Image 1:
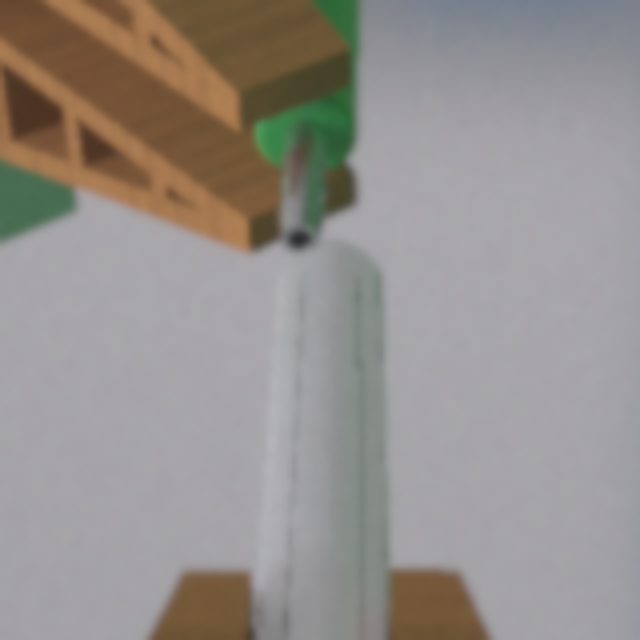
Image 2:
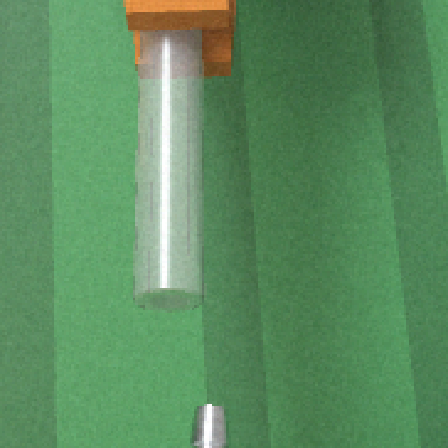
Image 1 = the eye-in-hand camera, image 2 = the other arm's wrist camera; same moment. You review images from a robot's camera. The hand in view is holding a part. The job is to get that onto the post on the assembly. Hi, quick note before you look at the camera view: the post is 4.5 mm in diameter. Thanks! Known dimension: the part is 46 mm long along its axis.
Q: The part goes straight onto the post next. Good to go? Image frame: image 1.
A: Not yet. Tilt the part's tail end 4 degrees further from the camera, pivoting on its leading end. Shift the part 2.9 mm to the left and 5.9 mm further from the camera. Then push it straight on.

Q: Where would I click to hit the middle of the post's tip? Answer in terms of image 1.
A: x=300, y=239

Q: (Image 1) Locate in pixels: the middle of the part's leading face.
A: x=331, y=282

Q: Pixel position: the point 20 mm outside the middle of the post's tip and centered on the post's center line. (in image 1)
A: x=290, y=399

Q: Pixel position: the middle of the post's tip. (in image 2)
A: x=211, y=408

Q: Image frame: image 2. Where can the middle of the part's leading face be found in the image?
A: x=169, y=301

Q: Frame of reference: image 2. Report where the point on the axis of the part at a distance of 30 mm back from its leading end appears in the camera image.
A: x=170, y=82

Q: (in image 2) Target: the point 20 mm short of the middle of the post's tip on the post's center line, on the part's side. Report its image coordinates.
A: x=219, y=235

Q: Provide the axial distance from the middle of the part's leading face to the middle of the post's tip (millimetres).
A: 12.8 mm

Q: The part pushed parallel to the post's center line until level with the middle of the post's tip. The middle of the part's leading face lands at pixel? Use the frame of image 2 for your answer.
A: x=161, y=413

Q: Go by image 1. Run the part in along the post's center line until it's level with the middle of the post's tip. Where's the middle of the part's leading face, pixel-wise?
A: x=334, y=188
